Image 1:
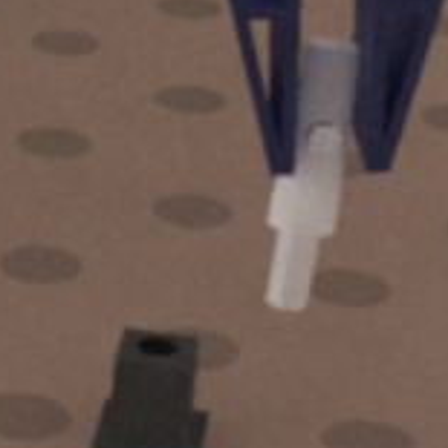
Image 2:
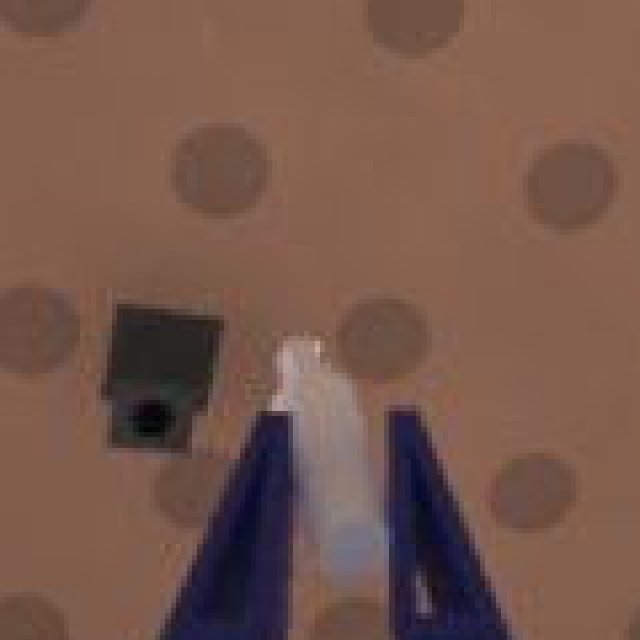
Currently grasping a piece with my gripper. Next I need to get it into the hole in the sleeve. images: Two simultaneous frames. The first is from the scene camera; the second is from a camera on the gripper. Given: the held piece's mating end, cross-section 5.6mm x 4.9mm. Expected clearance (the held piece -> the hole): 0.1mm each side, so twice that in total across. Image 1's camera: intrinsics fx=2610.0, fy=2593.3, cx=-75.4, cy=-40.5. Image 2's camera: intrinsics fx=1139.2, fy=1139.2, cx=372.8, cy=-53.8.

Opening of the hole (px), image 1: (157, 346)
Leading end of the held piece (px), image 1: (286, 303)
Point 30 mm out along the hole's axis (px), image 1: (173, 143)
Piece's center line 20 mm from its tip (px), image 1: (312, 167)
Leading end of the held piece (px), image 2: (300, 355)
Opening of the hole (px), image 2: (152, 419)
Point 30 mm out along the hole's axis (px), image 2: (123, 607)
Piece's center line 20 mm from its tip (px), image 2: (326, 444)
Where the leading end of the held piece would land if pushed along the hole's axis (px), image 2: (299, 344)
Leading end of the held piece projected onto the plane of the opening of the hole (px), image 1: (284, 320)

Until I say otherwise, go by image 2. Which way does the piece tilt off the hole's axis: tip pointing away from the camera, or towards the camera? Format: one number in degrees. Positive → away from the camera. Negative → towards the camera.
+6

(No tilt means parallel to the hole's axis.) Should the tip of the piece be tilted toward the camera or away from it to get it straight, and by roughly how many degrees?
Toward the camera, 6°

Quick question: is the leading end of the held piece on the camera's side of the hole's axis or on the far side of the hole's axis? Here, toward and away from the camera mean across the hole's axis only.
Camera's side

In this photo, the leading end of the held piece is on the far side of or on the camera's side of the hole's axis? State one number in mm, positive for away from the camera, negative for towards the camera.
-10

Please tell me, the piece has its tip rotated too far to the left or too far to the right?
Too far to the left.

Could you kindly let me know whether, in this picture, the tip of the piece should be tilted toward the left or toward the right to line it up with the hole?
The tip should be tilted toward the right.

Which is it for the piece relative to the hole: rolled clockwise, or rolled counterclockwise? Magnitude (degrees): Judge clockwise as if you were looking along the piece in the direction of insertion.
Unclear from this view: somewhere between 1 degree clockwise and 29 degrees counterclockwise. A closer look or another angle would help.

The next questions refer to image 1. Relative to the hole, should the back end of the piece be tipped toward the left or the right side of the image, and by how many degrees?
Toward the left side, 5 degrees

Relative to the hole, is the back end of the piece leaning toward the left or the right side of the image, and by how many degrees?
Toward the right side, 5 degrees
